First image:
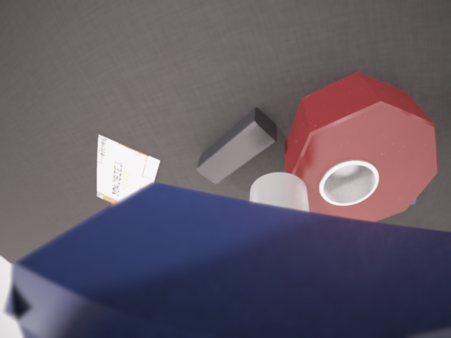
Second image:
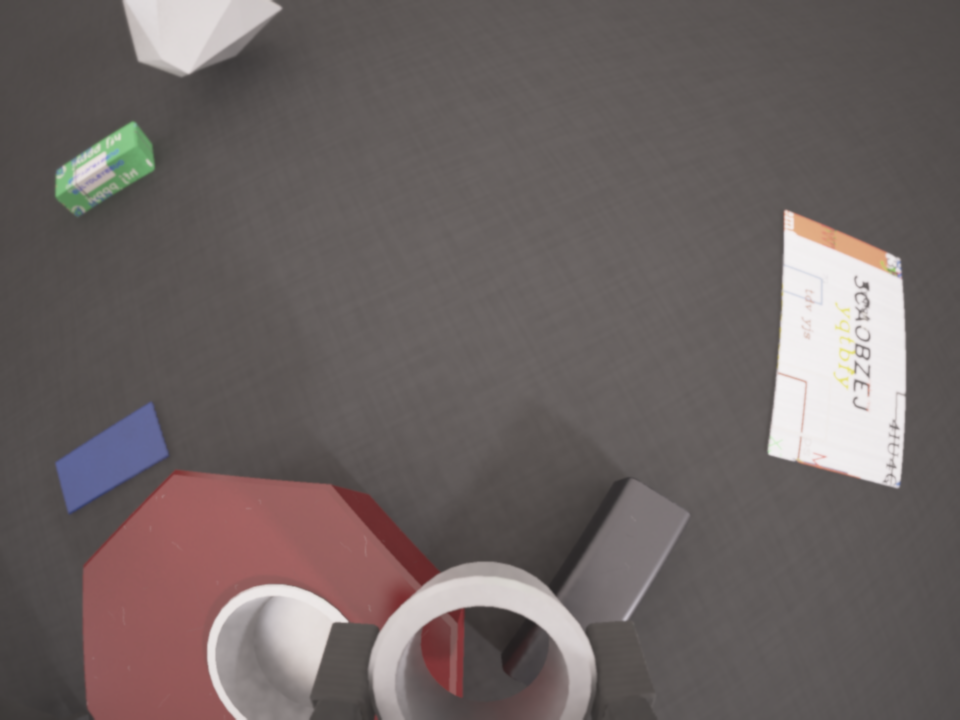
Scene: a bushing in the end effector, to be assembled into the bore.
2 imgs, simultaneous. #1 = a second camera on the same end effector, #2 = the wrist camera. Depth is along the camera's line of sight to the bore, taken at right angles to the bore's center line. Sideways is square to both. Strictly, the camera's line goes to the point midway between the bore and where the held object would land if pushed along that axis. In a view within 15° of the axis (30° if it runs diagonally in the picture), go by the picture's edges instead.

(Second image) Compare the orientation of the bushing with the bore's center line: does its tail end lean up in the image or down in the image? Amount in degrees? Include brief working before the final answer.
Leading end at (484, 643)
20 mm back along its center line: (482, 675)
If it were straight, that would be at (484, 675)
The difference has a component of 0.1 px up in the image
At about 6.59 px/mm, that's 0.1 / 6.59 = 0.0 mm
Its tail end leans asin(0.0 / 20) = 0° that way
Answer: 0°
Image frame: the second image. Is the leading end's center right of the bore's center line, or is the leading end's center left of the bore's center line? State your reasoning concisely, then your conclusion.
Leading end at (484, 643), bore at (283, 669)
Gap along the axis ≈ 5.9 mm
Pushed straight in, it lands at (484, 636)
Its miss has a component of 204.7 px right
Scale that way ≈ 5.24 px/mm
Offset = 204.7 / 5.24 = 39.1 mm
Answer: right
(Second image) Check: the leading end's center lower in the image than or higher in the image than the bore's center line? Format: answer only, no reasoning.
higher
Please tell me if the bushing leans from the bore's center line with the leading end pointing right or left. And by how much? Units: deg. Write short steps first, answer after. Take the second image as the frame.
Leading end at (484, 643)
20 mm back along its center line: (482, 675)
If it were straight, that would be at (484, 675)
The difference has a component of 2.0 px left
At about 7.3 px/mm, that's 2.0 / 7.3 = 0.3 mm
Its tail end leans asin(0.3 / 20) = 1° that way, so its leading end points right
Answer: right, 1°
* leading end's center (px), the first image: (278, 192)
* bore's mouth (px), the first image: (349, 185)
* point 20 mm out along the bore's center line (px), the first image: (357, 214)
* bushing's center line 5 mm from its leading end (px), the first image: (278, 200)
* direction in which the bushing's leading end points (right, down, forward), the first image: [0.13, -0.68, 0.72]
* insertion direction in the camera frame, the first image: [0.14, -0.67, 0.73]
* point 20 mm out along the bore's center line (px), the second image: (240, 698)
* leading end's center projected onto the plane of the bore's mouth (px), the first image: (278, 184)
